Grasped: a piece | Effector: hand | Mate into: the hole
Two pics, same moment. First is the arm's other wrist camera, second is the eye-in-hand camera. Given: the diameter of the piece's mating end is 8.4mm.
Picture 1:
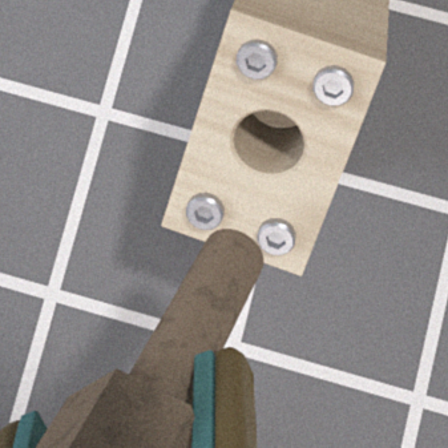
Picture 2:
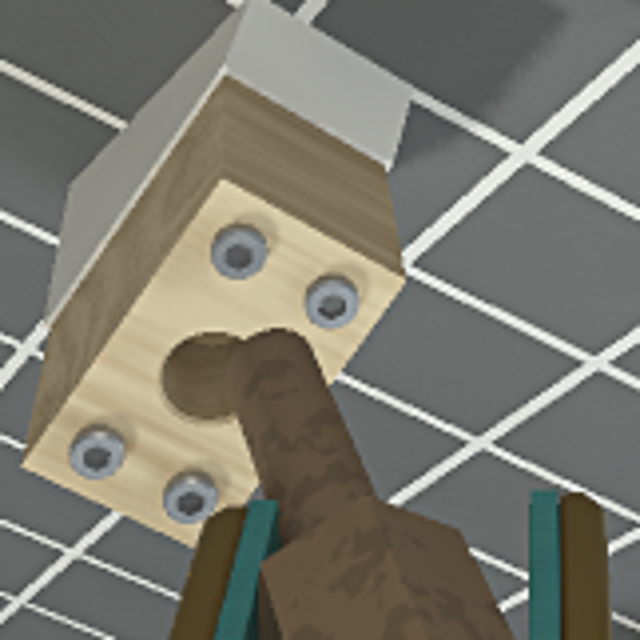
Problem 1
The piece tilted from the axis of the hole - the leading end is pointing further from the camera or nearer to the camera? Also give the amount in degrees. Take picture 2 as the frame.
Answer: Further, 1°

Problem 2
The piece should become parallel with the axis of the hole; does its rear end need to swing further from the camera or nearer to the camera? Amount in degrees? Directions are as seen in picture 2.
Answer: Further, 1°

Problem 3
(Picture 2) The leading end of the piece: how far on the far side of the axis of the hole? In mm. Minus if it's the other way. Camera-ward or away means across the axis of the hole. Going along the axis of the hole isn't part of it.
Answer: -8.9

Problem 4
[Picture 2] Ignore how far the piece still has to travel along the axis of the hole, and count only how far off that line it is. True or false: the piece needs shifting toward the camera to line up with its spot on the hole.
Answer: False

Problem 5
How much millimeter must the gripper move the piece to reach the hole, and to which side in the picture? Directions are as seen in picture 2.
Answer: 5.6 mm to the left

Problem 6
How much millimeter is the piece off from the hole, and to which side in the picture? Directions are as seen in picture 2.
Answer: 5.6 mm to the right

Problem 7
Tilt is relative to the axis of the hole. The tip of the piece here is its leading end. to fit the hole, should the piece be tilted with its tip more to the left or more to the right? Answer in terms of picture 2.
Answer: right

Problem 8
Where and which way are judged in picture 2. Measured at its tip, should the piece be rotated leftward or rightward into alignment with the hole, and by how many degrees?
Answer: Rightward, 11°

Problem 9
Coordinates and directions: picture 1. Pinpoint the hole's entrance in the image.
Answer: [268, 144]

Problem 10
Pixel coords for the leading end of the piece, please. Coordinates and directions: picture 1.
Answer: [234, 254]

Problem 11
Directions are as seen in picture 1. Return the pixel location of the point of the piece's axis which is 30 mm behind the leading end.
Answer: [145, 421]

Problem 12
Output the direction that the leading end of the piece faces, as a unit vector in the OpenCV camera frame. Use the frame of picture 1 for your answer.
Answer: [0.36, -0.39, 0.85]

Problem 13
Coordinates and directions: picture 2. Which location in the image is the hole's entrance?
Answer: [211, 378]

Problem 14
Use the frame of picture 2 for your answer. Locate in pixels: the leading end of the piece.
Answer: [270, 369]

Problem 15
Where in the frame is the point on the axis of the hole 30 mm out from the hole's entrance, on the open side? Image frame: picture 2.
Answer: [205, 586]

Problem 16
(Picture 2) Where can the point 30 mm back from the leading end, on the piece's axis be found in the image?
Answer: [353, 582]

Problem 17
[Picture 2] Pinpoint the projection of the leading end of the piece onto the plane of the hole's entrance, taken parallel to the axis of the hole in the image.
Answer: [268, 297]

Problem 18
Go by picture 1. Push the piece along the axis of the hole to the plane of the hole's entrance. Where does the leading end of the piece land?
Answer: [247, 203]

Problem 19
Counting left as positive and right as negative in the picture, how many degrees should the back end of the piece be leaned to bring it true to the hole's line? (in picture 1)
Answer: -9°

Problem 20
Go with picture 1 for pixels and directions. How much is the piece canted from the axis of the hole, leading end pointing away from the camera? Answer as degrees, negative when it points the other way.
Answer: -6

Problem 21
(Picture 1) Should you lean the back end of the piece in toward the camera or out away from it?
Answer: toward
